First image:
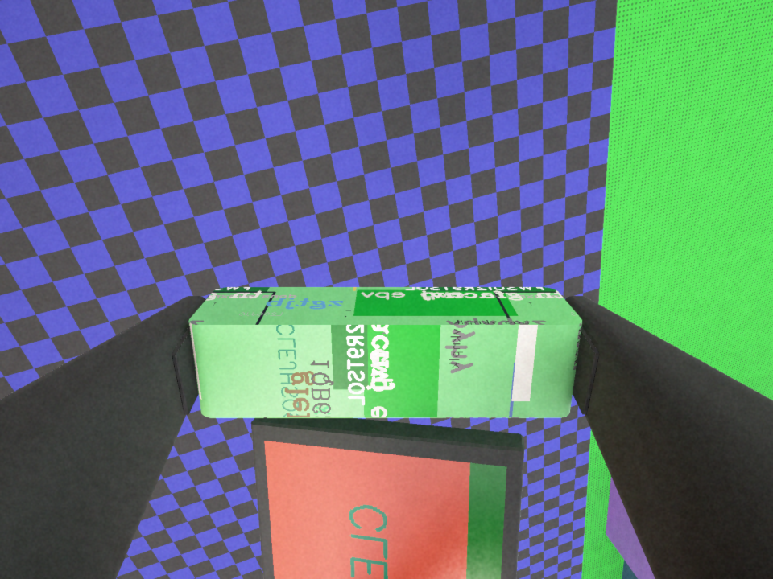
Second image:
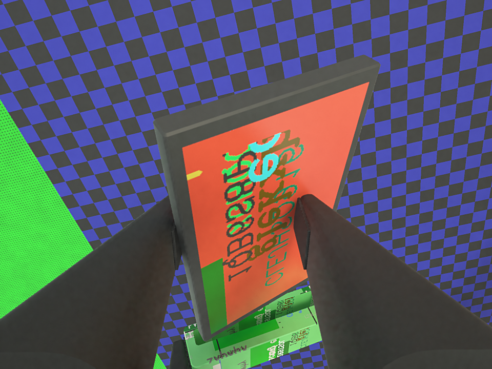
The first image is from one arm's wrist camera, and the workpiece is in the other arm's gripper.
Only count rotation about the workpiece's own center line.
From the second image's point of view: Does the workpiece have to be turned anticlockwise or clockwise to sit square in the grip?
clockwise
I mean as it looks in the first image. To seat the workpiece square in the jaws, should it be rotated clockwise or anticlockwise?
anticlockwise
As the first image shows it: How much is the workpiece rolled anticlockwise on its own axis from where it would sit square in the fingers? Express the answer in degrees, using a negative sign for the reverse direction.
-31
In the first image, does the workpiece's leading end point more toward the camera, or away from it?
toward
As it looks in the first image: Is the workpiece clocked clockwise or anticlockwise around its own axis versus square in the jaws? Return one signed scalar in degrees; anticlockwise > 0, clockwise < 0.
-31
